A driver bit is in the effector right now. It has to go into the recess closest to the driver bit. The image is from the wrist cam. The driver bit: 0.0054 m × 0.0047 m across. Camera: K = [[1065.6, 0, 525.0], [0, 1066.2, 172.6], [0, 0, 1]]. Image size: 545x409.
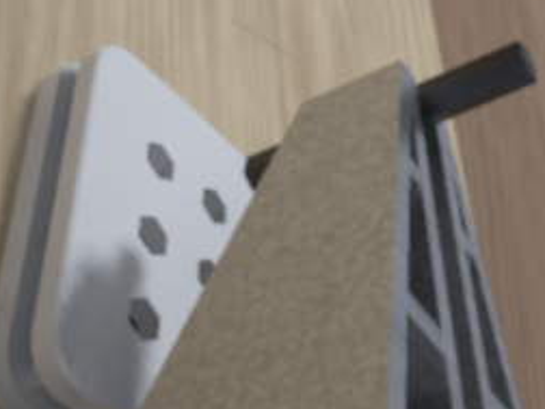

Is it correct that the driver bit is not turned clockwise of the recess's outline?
No
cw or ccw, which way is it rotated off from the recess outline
cw
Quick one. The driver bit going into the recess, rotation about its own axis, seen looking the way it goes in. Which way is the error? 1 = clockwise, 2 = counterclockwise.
1
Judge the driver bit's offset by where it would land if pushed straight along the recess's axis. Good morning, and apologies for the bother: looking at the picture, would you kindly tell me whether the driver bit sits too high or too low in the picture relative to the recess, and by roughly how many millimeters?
Too high, by 1.8 mm
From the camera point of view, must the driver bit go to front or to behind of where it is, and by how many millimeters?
To front, 1.8 mm
